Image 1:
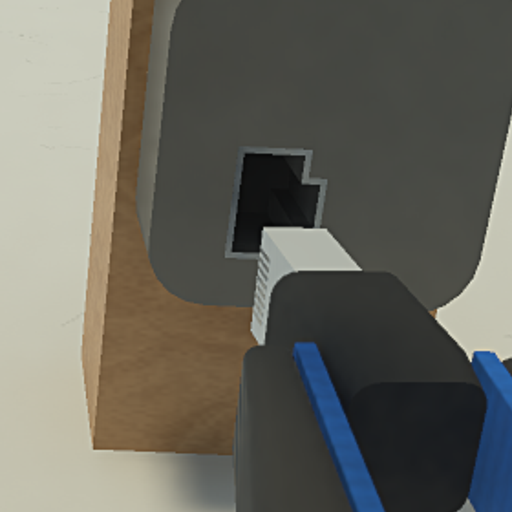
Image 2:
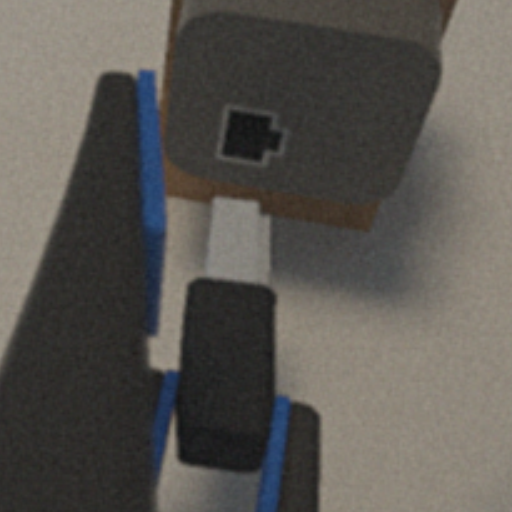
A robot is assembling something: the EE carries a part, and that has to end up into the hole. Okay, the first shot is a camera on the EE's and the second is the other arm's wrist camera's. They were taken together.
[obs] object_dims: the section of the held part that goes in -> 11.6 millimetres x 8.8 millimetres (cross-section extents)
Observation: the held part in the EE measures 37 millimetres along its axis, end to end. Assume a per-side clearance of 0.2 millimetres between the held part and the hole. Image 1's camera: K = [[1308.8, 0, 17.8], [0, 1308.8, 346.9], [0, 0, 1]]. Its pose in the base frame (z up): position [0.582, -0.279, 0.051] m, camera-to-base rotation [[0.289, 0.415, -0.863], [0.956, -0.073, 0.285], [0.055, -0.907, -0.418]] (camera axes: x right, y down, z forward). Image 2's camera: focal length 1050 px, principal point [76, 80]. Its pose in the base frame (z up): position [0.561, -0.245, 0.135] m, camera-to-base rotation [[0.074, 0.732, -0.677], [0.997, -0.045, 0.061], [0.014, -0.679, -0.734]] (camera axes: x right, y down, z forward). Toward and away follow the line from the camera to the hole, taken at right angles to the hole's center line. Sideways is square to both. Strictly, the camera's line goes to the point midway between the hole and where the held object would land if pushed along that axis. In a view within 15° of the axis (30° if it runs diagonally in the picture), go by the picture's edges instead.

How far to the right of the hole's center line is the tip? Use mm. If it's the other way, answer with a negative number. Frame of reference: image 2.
-0.3
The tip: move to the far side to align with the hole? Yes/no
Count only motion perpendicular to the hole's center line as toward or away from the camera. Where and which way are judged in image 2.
No
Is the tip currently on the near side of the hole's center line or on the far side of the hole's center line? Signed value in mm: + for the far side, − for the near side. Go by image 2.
3.3
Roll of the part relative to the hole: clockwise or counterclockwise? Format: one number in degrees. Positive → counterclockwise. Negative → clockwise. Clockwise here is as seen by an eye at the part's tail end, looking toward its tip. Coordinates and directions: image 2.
1
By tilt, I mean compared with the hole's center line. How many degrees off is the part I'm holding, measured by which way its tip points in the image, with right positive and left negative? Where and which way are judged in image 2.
-4°
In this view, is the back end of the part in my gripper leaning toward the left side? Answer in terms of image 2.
No
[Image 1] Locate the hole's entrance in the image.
[267, 204]
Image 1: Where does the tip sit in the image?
[286, 279]
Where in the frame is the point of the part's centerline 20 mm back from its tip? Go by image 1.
[344, 360]
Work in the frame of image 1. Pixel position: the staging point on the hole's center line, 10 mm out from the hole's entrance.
[284, 234]
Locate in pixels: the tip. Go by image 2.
[232, 221]
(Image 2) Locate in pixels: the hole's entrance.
[246, 136]
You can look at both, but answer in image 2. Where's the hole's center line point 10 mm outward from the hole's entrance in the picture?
[239, 184]
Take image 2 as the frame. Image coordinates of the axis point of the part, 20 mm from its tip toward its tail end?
[226, 335]
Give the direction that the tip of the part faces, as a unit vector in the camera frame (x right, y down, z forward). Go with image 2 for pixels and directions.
[0.14, -0.72, 0.68]
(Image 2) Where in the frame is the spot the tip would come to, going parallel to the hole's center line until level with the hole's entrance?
[242, 149]
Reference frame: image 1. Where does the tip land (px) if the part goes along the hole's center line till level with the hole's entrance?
[262, 231]
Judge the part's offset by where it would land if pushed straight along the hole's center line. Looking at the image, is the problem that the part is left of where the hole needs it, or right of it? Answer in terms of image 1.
It's left of it.
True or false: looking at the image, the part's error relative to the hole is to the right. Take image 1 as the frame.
False
